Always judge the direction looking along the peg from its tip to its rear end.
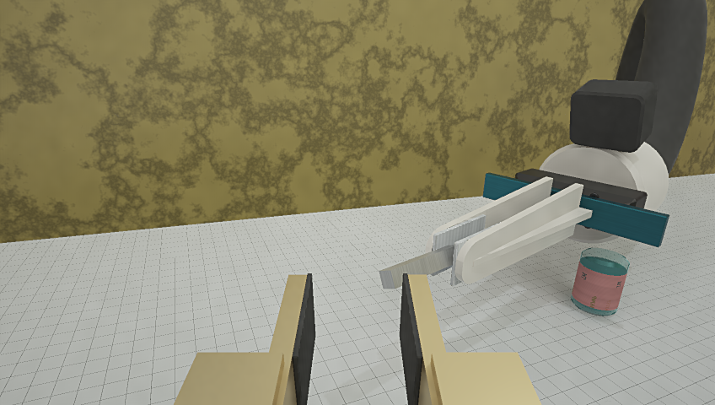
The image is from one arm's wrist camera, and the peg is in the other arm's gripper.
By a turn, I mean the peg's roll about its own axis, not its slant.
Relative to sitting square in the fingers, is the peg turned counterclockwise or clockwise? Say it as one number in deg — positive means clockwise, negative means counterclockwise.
-25

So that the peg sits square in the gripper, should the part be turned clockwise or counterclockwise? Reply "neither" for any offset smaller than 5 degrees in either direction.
clockwise
